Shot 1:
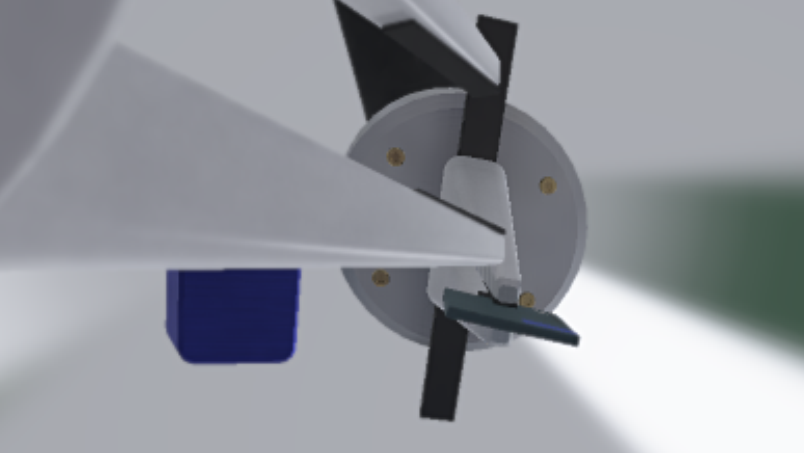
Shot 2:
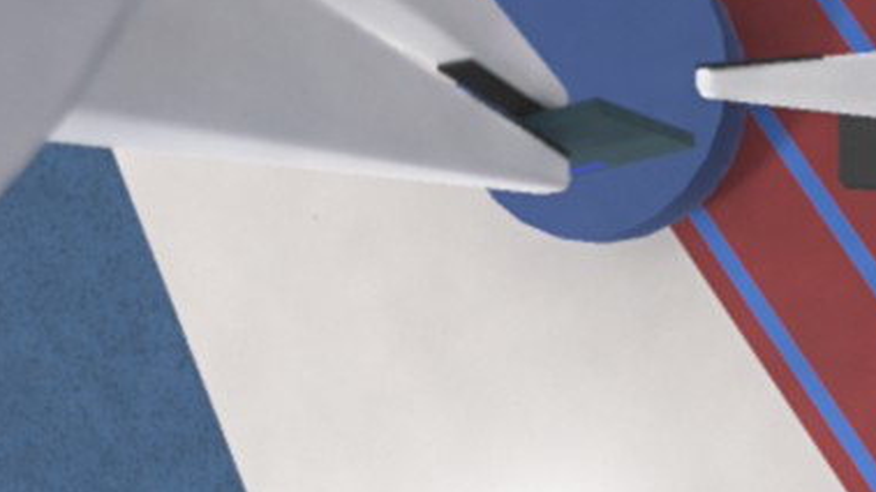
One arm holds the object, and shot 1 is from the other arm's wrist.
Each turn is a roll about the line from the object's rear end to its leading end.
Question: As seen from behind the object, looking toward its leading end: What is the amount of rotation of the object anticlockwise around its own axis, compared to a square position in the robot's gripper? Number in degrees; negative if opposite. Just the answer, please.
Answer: 4
